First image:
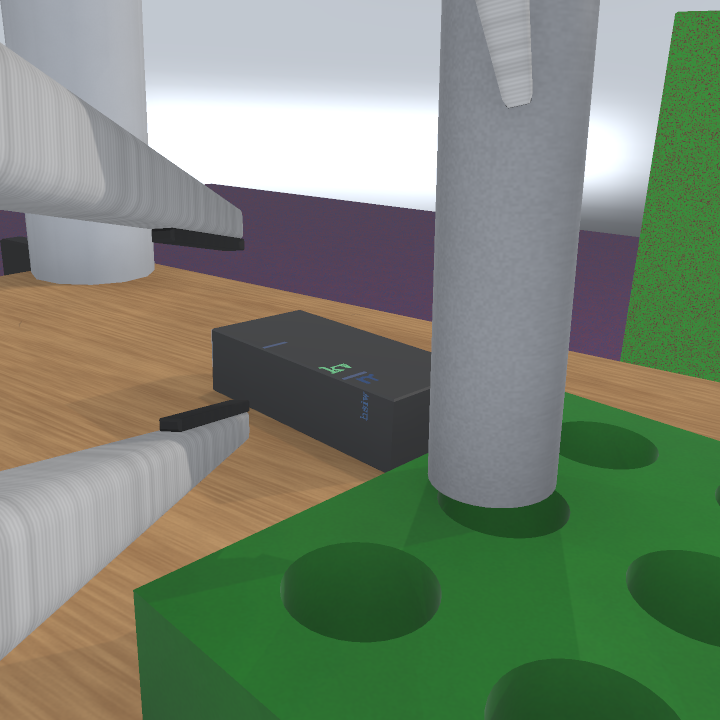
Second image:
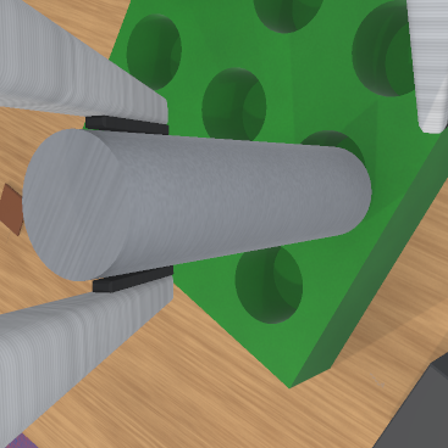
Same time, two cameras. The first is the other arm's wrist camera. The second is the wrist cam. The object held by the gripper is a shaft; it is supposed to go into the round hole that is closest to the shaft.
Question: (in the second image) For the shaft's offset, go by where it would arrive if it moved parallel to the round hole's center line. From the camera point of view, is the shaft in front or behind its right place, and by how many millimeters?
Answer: In front, 3.0 mm
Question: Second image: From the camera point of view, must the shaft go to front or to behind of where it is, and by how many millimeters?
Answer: To behind, 3.0 mm
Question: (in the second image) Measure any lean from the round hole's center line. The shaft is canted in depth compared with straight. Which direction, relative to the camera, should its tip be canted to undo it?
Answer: Toward the camera
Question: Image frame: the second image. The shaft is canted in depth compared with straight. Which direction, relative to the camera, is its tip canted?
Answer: Away from the camera
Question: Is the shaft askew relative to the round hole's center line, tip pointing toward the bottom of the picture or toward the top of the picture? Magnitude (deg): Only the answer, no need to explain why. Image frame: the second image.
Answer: 0°
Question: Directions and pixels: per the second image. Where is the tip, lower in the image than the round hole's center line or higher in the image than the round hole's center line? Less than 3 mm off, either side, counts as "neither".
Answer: lower
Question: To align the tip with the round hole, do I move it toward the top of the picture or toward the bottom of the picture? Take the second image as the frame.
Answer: up
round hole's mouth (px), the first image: (502, 502)
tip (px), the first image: (491, 476)
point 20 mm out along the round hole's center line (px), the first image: (512, 418)
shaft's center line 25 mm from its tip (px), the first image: (497, 371)
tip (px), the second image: (330, 191)
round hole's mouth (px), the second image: (326, 174)
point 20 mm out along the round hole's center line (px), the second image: (293, 174)
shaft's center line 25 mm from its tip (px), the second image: (290, 193)
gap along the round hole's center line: 3.1 mm
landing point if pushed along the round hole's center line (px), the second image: (334, 191)
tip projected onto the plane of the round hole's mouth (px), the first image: (490, 488)
